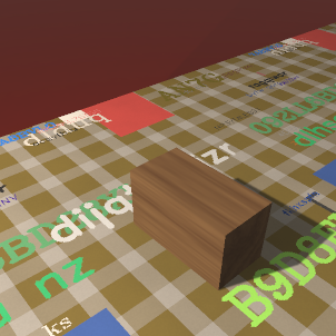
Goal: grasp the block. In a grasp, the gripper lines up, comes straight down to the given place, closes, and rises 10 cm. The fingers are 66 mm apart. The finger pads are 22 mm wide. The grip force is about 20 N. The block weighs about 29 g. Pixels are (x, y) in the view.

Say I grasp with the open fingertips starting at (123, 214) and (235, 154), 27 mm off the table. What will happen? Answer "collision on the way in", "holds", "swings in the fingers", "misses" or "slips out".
holds
